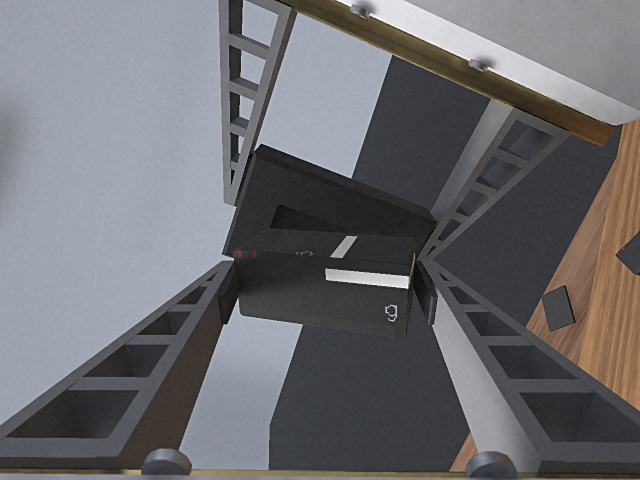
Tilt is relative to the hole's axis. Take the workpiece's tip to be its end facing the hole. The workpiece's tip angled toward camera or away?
away

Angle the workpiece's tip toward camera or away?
toward

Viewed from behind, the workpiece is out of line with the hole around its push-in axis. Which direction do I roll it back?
Clockwise

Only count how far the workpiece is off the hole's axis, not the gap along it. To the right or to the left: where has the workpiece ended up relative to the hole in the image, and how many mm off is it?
To the right, 1.2 mm

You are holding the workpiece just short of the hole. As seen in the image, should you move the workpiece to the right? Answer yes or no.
No

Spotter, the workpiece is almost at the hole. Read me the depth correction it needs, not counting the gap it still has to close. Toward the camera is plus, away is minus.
-4.1 mm

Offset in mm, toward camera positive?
4.1 mm

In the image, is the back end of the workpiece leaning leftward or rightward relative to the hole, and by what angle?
Leftward, 17°

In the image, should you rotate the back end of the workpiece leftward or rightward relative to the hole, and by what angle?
Rightward, 17°

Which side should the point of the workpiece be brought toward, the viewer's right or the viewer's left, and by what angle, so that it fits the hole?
The viewer's left, 17°
